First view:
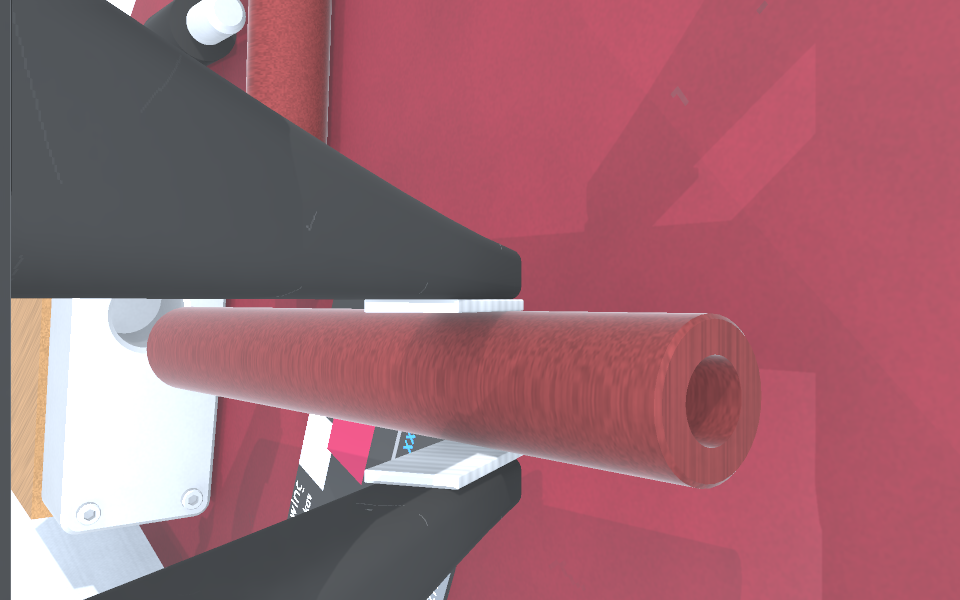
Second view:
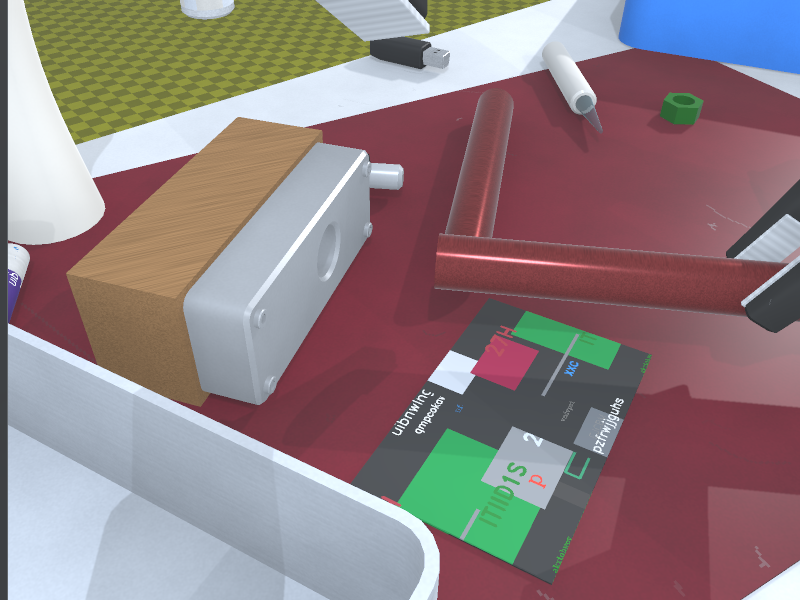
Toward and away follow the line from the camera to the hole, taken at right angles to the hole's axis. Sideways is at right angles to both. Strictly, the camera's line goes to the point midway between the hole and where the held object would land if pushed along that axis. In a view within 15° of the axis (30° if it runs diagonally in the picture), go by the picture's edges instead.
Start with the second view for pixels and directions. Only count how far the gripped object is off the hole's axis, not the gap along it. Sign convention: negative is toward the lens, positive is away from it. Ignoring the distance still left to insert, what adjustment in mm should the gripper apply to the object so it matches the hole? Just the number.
2.8
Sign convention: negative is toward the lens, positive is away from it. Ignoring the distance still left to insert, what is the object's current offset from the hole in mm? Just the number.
-2.8
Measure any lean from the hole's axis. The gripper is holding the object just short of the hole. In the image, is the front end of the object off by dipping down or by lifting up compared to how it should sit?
down
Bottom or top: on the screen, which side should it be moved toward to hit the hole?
bottom
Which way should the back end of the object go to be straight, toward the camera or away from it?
Toward the camera, by 9°.
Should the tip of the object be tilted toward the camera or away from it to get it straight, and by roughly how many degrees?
Away from the camera, 9°
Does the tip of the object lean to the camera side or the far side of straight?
It leans to the camera side, by 9°.
